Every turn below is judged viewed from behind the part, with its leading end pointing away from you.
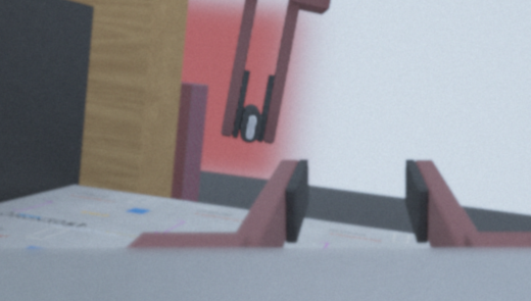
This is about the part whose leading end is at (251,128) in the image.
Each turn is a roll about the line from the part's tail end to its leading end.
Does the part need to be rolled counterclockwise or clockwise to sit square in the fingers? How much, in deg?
0°
